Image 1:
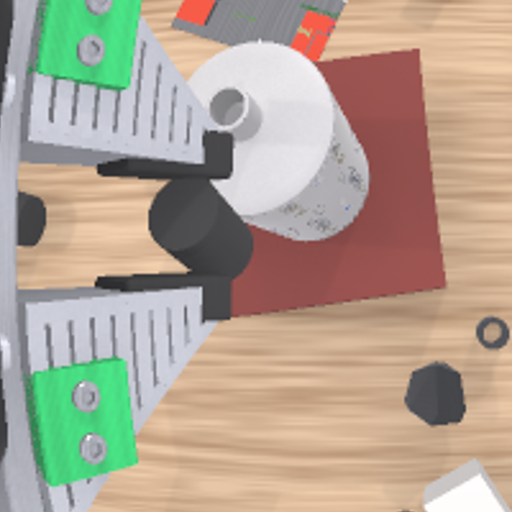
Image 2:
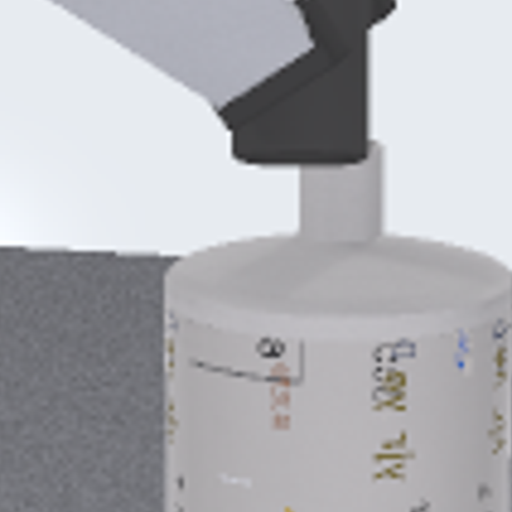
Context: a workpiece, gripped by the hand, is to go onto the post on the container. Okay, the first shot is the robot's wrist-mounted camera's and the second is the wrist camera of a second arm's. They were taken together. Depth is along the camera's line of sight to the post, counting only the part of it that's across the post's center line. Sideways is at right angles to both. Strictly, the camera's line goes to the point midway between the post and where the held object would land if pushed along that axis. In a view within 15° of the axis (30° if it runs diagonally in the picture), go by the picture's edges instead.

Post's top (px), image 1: (227, 106)
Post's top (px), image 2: (341, 144)
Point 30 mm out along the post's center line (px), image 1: (178, 62)
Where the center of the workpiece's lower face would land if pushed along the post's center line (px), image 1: (227, 251)
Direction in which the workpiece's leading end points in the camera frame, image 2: [0.00, 1.00, -0.05]

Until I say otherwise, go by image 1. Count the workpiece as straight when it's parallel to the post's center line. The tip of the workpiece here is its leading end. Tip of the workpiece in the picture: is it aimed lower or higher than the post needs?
lower
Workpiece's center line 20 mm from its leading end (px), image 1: (183, 212)
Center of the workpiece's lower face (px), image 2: (300, 159)
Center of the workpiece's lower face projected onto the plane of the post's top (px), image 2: (300, 190)
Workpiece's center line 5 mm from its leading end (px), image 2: (300, 115)

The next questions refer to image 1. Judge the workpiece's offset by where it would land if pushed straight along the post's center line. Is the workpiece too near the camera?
Yes

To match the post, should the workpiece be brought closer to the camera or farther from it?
Farther

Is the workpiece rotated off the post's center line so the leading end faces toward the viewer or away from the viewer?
Toward

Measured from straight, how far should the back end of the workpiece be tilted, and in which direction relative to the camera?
11°, toward the camera
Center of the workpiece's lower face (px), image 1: (221, 250)

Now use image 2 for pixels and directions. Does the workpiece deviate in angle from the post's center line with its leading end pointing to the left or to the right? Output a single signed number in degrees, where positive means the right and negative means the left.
0
